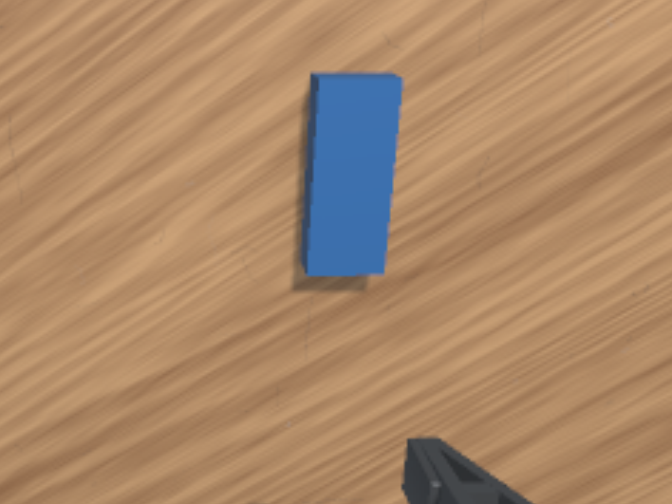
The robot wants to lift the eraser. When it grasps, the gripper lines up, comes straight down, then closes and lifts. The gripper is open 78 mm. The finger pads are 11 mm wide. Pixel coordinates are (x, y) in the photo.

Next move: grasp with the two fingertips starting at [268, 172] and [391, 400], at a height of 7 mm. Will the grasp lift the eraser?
No
